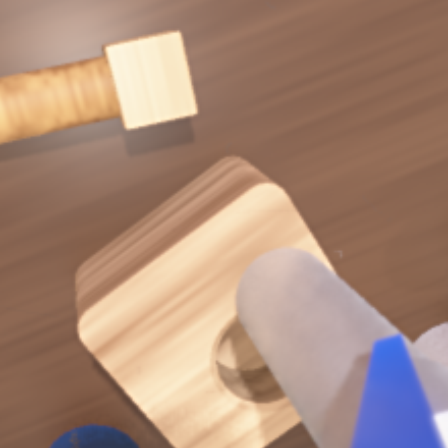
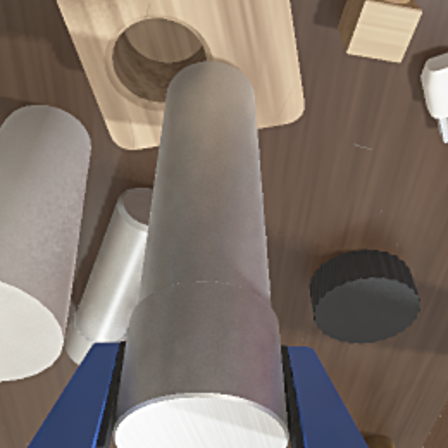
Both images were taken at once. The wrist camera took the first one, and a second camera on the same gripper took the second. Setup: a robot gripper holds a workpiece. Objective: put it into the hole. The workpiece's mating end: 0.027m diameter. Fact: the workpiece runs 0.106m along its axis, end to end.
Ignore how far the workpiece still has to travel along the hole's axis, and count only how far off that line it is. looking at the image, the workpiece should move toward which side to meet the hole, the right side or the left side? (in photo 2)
the left side
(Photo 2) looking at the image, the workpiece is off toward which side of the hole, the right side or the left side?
the right side
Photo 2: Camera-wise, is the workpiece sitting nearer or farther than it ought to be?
farther
